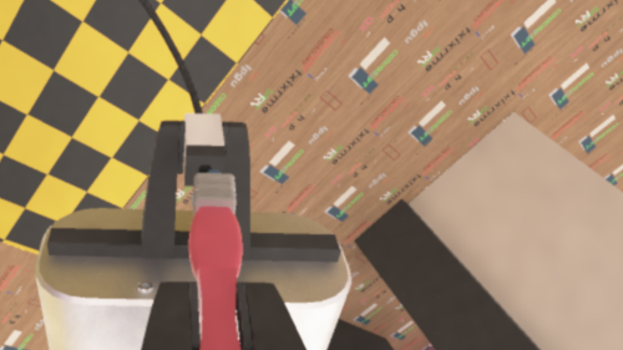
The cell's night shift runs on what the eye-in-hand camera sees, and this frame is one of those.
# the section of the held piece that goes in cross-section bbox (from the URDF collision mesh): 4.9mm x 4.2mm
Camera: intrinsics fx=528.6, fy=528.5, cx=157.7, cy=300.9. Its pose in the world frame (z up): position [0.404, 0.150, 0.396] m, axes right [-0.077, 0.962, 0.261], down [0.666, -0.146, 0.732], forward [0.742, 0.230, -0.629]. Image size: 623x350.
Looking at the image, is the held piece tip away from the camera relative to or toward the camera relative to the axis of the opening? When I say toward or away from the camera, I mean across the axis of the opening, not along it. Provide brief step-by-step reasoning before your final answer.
Tip at (213, 176), opening at (204, 171)
Gap along the axis ≈ 13.4 mm
Pushed straight in, it lands at (210, 148)
Its miss has a component of 22.2 px toward the camera
Scale that way ≈ 3.0 px/mm
Offset = 22.2 / 3.0 = 7.4 mm
Answer: Toward
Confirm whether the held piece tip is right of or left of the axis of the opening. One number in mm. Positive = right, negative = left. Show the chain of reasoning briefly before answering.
Tip at (213, 176), opening at (204, 171)
Gap along the axis ≈ 13.4 mm
Pushed straight in, it lands at (210, 148)
Its miss has a component of 7.7 px right
Scale that way ≈ 3.51 px/mm
Offset = 7.7 / 3.51 = 2.2 mm
Answer: 2.2
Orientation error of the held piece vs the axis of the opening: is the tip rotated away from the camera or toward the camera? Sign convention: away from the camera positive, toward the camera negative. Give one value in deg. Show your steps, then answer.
If it were straight, the held piece would be seen about 35° from end-on
It's seen about 34° from end-on
Its back end leans 35 - 34 = 1° toward the camera, so its tip points away from the camera
Answer: 1
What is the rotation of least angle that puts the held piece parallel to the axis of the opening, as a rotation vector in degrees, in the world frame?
[-2, 1, 0]
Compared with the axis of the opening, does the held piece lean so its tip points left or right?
Right
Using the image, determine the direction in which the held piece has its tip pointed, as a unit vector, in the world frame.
[0.02, 0.31, -0.95]
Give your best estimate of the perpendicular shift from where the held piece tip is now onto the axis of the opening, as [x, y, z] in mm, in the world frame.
[7.7, -0.5, -0.1]
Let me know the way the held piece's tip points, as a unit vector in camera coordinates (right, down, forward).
[0.05, -0.73, 0.68]
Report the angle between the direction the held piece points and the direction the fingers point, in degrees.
3°
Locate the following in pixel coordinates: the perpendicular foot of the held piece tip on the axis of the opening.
(207, 199)
